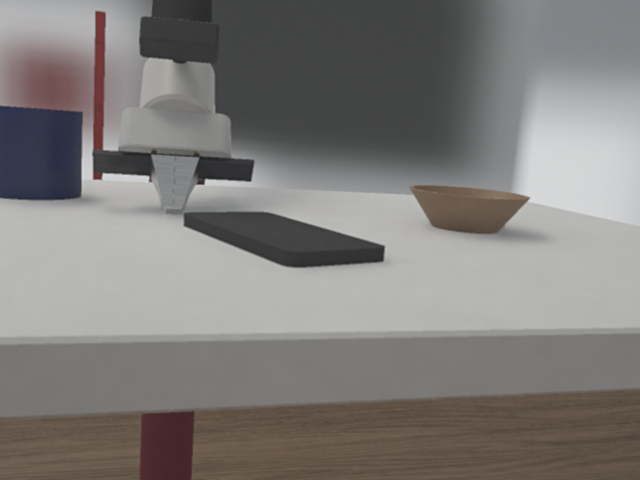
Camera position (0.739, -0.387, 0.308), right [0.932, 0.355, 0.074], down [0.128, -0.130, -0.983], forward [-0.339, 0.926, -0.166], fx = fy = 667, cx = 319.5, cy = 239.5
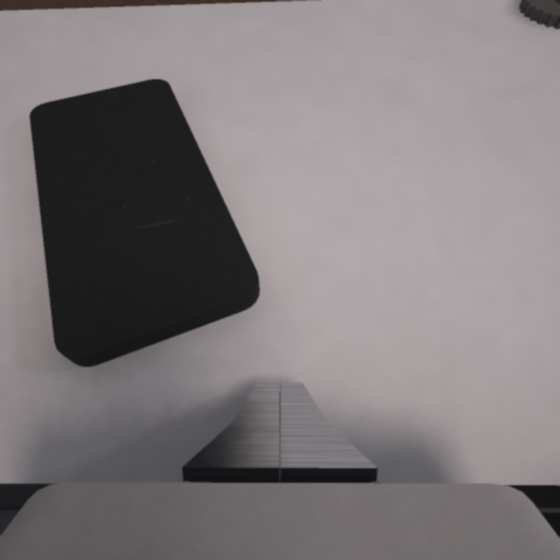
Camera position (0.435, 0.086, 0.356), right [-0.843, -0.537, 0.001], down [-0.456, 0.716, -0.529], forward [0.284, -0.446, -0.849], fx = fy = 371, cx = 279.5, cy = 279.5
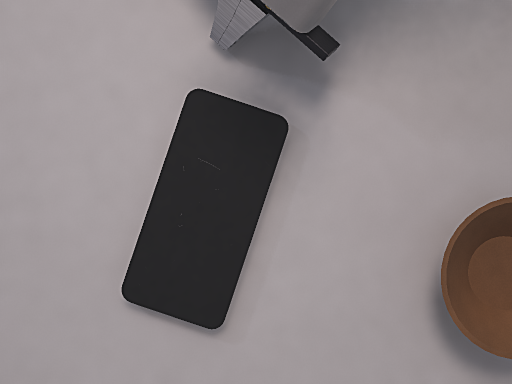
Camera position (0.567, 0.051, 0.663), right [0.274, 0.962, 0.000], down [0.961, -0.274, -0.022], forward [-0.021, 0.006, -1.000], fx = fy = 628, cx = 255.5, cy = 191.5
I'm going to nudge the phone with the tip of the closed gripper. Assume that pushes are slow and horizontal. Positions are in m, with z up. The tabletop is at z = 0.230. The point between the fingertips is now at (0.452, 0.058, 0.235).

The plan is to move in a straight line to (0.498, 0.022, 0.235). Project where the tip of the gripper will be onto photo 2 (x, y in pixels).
(230, 254)

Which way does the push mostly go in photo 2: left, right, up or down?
up

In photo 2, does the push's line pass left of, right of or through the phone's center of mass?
Right of it

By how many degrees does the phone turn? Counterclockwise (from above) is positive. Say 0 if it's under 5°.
6

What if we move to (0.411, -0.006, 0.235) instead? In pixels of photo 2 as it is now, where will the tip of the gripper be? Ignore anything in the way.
(465, 305)

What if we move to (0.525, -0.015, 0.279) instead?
(219, 82)
